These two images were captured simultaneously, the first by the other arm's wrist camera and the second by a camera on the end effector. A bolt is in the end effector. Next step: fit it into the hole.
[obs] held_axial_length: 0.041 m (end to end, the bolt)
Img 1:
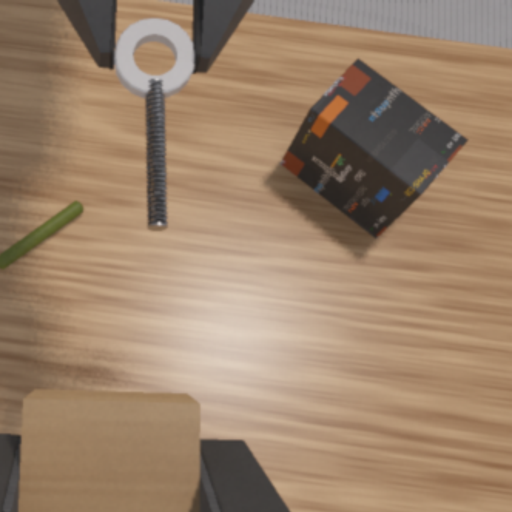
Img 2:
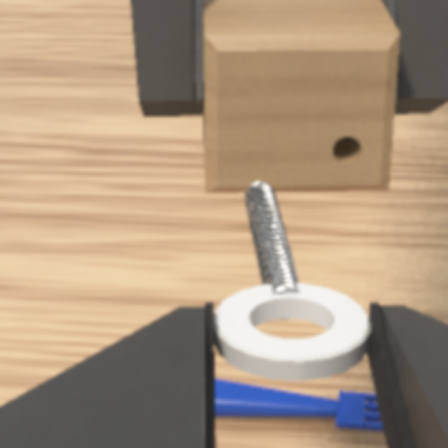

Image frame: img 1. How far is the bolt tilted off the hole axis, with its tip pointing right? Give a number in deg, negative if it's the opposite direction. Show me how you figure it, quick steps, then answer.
Tip at [157, 228]
30 mm back along its center line: [154, 76]
If it were straight, that would be at [159, 79]
The difference has a component of 4.9 px left
At about 5.22 px/mm, that's 4.9 / 5.22 = 0.9 mm
Its rear end leans asin(0.9 / 30) = 2° that way, so its tip points right
Answer: 2
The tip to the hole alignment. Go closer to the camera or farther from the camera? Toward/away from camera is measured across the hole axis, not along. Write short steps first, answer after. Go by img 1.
Img 1: tip at [157, 228], hole at [70, 400]
Img 2: tip at [259, 195], hole at [346, 149]
Let g be the gap along the axis, d the offset away from img 1's camera, and s the offset to the right in img 1
s ≈ 15.5 mm
In img 1 it looks 32.4 mm out along the axis: 0.99 g - 0.11 d + 0.01 s = 32.4
In img 2 it looks 2.1 mm out along the axis: 0.41 g + 0.85 d - 0.33 s = 2.1
Solving: g = 31.8 mm, d = -6.9 mm
Answer: farther
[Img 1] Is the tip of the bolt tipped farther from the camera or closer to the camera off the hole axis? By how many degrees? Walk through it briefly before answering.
Tip at [157, 228]
30 mm back along its center line: [154, 76]
If it were straight, that would be at [159, 79]
The difference has a component of 3.5 px closer to the camera
At about 3.08 px/mm, that's 3.5 / 3.08 = 1.1 mm
Its rear end leans asin(1.1 / 30) = 2° that way, so its tip points farther from the camera
Answer: farther, 2°
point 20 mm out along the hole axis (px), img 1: [73, 297]
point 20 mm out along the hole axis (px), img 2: [365, 206]
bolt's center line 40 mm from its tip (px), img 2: [299, 362]
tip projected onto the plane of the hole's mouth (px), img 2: [246, 105]
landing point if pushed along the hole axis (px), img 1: [155, 398]
